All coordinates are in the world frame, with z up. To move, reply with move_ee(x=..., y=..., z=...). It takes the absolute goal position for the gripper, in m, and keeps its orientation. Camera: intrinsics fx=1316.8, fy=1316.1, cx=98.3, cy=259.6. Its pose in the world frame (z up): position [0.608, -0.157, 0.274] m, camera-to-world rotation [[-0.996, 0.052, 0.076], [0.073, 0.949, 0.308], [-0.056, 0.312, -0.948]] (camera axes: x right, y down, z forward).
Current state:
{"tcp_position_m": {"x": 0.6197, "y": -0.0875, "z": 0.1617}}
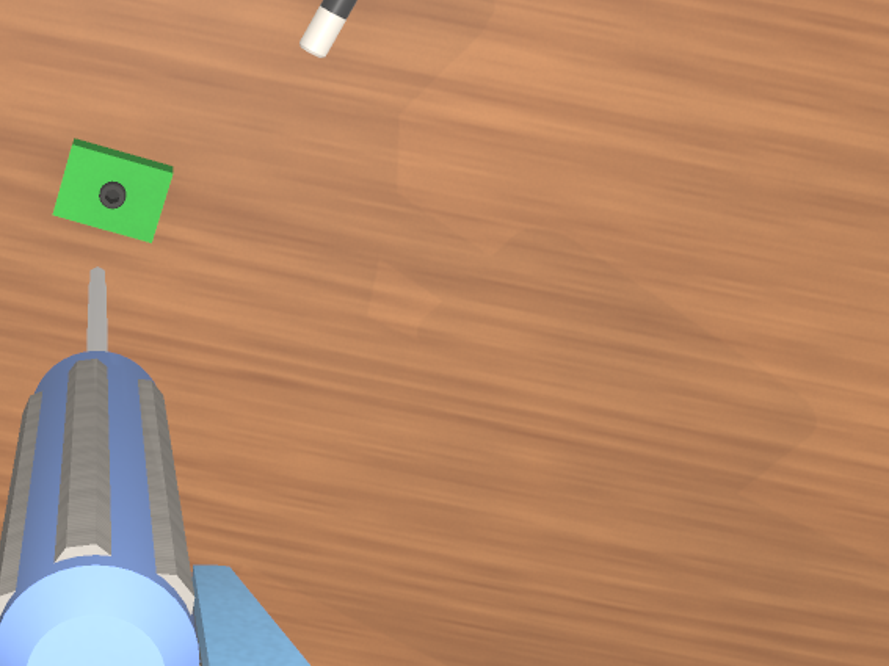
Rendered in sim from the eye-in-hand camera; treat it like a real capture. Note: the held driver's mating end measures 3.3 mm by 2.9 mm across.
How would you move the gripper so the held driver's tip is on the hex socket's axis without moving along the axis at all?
move_ee(x=0.6192, y=-0.0884, z=0.1617)
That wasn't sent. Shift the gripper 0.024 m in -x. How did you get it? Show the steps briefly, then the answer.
Now at {"x": 0.6197, "y": -0.0875, "z": 0.1617}
Move by {"x": -0.0240, "y": 0.0000, "z": 0.0000}
x: 0.6197 - 0.0240 = 0.5957
y: -0.0875 + 0.0000 = -0.0875
z: 0.1617 + 0.0000 = 0.1617
So: move_ee(x=0.5957, y=-0.0875, z=0.1617)
